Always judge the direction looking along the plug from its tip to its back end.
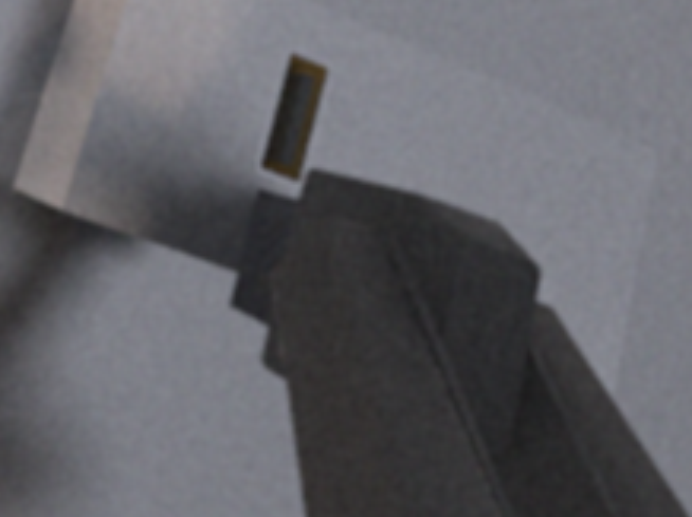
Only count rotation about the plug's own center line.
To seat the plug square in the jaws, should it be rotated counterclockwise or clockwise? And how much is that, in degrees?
counterclockwise, 3 deg
